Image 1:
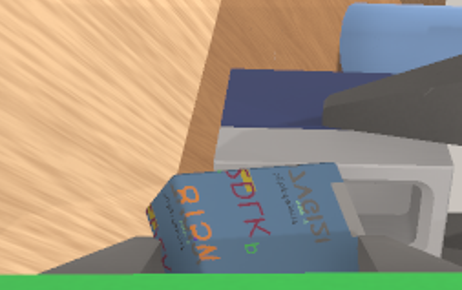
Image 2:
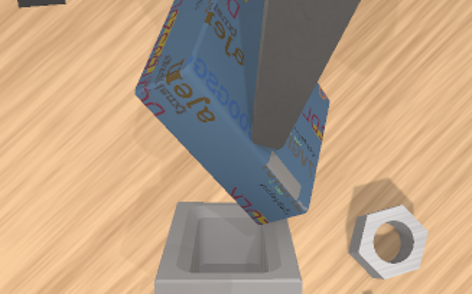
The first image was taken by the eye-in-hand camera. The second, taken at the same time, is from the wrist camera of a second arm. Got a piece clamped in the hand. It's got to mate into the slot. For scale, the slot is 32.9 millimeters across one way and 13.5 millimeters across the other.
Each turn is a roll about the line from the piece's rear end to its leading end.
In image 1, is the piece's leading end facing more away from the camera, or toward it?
away
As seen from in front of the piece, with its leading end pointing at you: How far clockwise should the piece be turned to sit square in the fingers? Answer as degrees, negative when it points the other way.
+30
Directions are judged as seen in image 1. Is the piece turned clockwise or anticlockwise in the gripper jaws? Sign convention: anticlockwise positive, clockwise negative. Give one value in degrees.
-30
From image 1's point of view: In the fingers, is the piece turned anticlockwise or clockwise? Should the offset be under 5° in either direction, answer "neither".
clockwise
